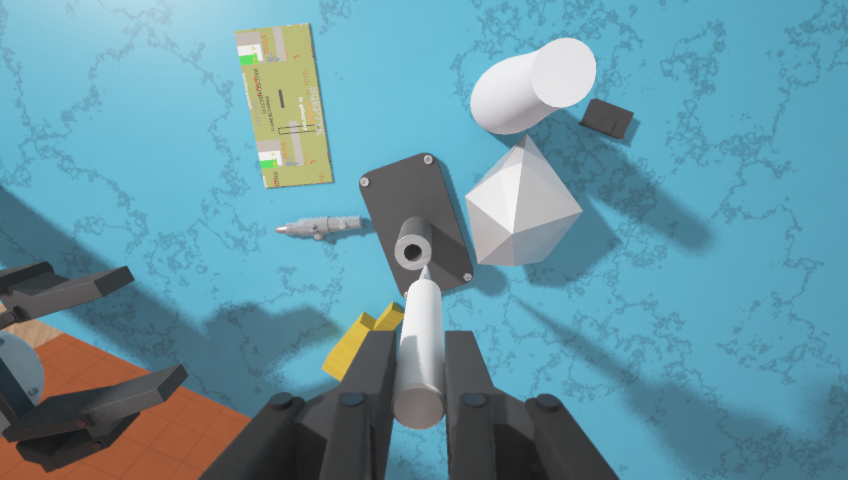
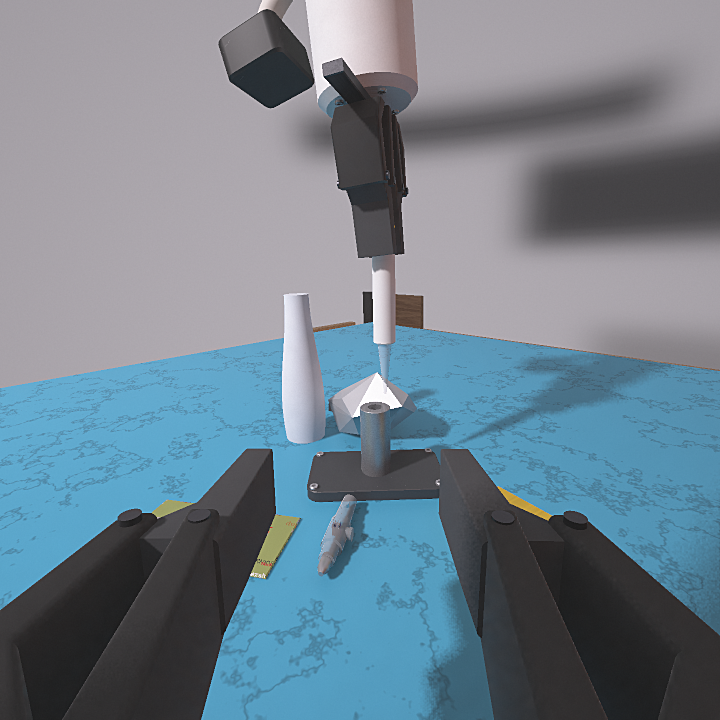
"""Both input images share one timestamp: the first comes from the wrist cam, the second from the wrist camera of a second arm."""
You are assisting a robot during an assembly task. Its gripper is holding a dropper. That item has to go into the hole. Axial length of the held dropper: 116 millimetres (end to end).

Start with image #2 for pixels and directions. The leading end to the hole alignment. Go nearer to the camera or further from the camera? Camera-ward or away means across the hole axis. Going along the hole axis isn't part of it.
nearer

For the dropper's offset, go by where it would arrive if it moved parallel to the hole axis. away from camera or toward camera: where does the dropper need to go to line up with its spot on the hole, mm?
toward camera, 6 mm

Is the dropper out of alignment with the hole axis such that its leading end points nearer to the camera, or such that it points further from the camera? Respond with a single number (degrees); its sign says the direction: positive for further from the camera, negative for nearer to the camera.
0
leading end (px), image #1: [425, 266]
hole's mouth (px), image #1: [413, 252]
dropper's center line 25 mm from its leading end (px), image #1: [425, 283]
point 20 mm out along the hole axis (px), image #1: [411, 264]
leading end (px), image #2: [385, 393]
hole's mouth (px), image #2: [374, 406]
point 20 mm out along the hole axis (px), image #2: [374, 380]
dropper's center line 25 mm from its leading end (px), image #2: [384, 360]
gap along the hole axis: 8 mm
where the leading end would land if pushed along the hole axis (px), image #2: [385, 403]
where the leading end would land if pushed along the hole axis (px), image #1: [426, 262]
